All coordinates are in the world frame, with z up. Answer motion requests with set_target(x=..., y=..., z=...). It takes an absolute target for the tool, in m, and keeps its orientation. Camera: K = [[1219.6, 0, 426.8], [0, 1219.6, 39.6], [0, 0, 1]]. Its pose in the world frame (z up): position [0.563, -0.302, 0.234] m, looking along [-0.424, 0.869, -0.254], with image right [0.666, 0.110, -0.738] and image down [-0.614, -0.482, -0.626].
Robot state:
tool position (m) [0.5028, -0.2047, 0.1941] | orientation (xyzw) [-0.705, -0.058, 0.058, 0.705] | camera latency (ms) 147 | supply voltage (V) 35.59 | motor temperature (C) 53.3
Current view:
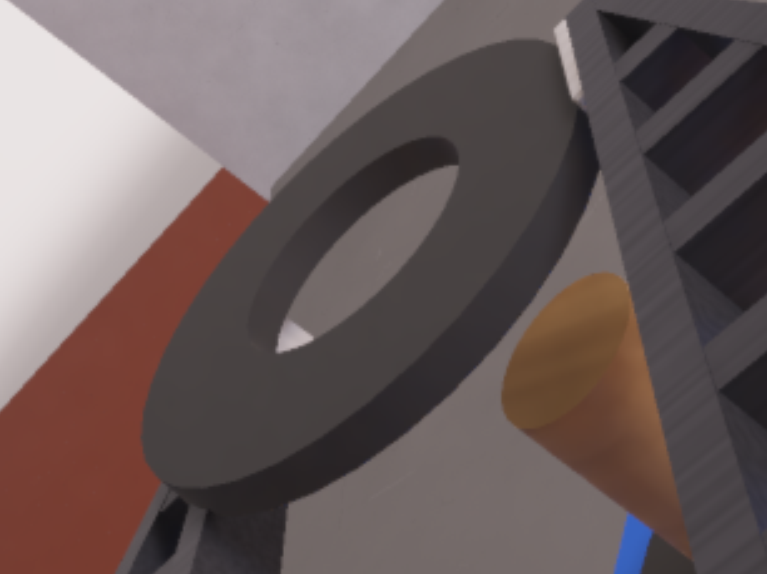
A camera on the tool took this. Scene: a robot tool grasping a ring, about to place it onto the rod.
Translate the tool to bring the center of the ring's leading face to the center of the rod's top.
set_target(x=0.5087, y=-0.2050, z=0.1758)
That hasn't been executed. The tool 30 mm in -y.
set_target(x=0.5028, y=-0.2347, z=0.1941)
